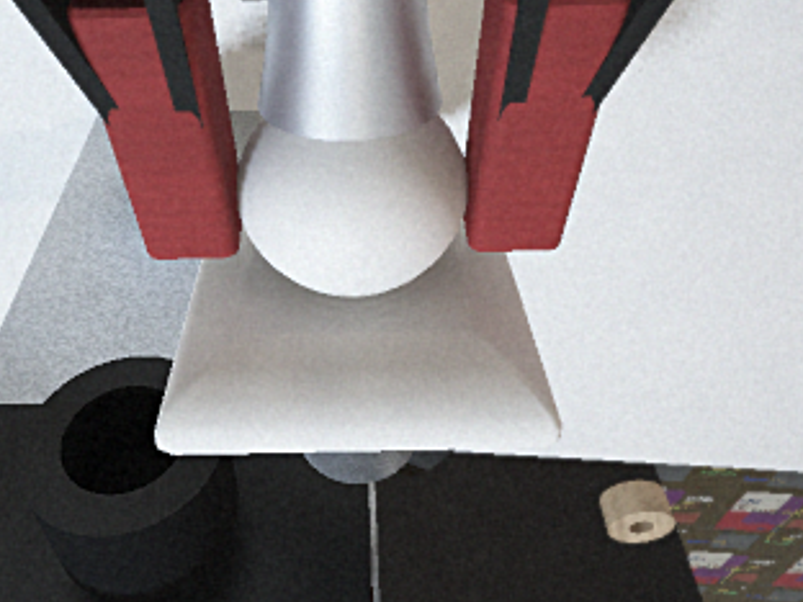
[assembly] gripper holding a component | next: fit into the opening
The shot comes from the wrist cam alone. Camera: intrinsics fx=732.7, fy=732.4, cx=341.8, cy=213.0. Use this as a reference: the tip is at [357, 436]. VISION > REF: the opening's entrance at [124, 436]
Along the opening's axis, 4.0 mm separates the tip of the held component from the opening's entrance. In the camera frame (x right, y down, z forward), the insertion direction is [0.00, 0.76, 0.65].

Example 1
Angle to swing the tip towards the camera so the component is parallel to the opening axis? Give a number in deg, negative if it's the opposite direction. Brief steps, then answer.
If it were straight, the component would be seen about 32° from end-on
It's seen about 41° from end-on
Its tail end leans 41 - 32 = 9° further from the camera, so its tip points nearer to the camera
=> -9
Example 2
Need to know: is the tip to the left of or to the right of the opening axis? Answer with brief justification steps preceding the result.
Tip at [357, 436], opening at [124, 436]
Gap along the axis ≈ 4.0 mm
Pushed straight in, it lands at [357, 452]
Its miss has a component of 228.0 px to the right
Scale that way ≈ 7.22 px/mm
Offset = 228.0 / 7.22 = 31.6 mm
=> right
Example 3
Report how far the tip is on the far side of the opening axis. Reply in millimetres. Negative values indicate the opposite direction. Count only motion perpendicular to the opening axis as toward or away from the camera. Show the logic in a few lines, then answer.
Tip at [357, 436], opening at [124, 436]
Gap along the axis ≈ 4.0 mm
Pushed straight in, it lands at [357, 452]
Its miss has a component of 64.4 px nearer to the camera
Scale that way ≈ 6.2 px/mm
Offset = 64.4 / 6.2 = 10.4 mm
=> -10.4
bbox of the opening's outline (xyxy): [60, 386, 186, 494]
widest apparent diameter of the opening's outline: 133 px
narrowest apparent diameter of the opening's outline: 101 px
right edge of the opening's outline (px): [186, 423]
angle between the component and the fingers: 14 deg
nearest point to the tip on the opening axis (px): [118, 420]
